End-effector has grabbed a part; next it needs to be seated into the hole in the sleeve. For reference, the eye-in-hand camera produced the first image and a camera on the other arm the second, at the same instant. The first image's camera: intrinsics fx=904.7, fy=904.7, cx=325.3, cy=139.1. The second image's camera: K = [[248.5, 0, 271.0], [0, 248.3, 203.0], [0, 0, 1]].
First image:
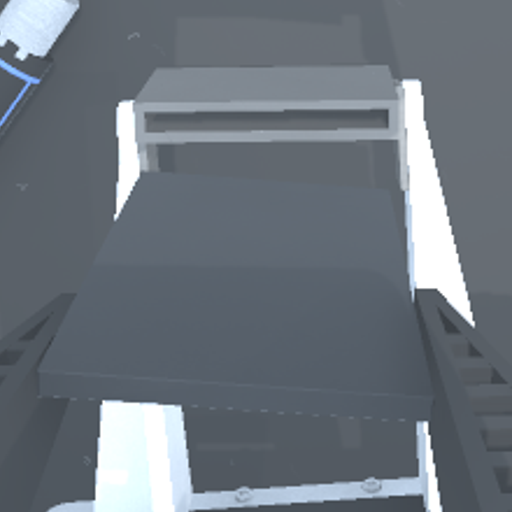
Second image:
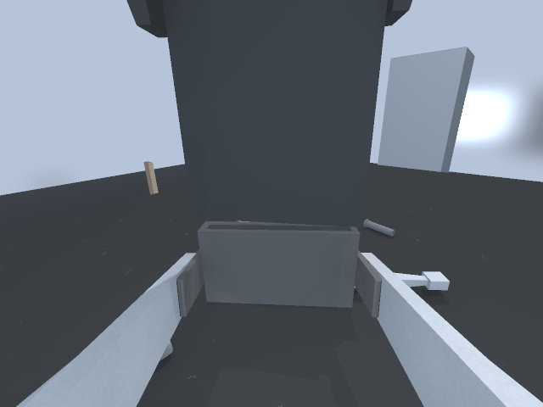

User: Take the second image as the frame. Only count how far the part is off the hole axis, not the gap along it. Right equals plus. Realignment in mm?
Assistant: 1.1 mm
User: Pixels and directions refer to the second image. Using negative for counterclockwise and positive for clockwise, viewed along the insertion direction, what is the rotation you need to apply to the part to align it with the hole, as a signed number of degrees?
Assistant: -6°
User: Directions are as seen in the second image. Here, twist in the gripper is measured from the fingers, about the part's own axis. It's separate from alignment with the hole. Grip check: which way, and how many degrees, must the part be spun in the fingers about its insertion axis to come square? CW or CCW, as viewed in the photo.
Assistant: CCW 6°
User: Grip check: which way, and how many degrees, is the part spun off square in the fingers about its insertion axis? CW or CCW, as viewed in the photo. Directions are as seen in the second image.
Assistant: CW 6°
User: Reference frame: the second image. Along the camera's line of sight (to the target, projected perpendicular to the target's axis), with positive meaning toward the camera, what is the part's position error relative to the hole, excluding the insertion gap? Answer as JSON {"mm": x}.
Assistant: {"mm": 11.7}
